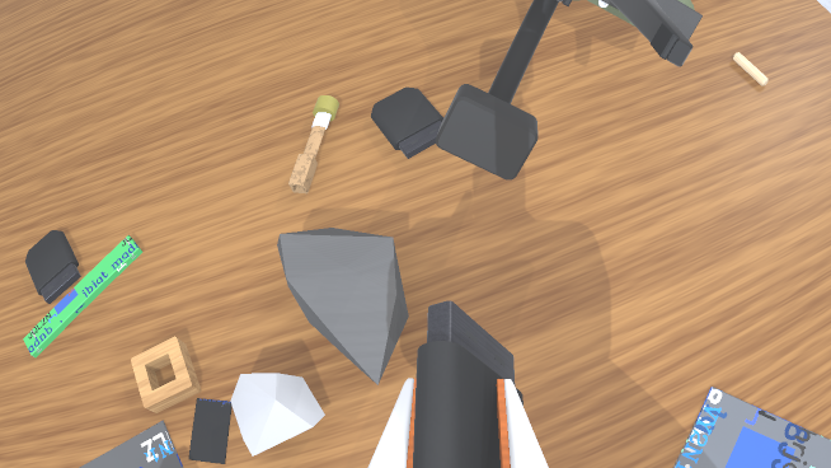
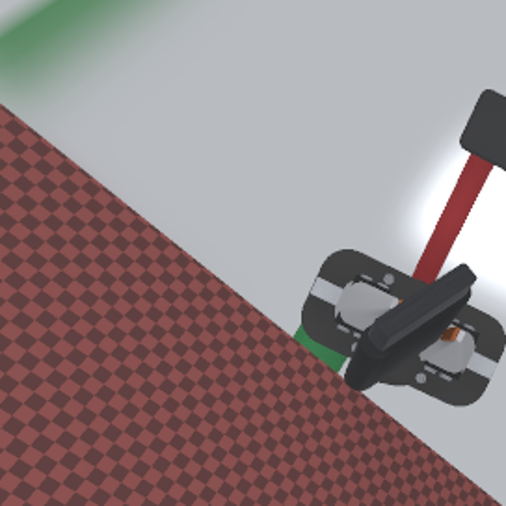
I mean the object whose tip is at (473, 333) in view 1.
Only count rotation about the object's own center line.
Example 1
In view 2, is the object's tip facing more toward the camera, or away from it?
Toward
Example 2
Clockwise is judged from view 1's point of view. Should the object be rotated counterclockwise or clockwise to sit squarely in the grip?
Clockwise
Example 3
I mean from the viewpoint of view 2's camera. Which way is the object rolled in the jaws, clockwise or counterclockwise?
Clockwise
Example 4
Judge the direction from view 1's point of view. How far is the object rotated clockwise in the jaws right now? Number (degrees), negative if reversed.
-29
